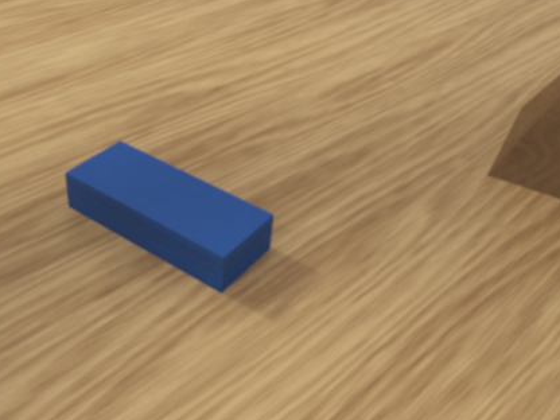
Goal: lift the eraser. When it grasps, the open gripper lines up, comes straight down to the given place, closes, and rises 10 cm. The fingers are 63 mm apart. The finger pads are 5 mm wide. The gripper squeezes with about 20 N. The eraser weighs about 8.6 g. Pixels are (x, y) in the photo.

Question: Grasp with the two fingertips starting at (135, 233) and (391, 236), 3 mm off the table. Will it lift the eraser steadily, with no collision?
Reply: No
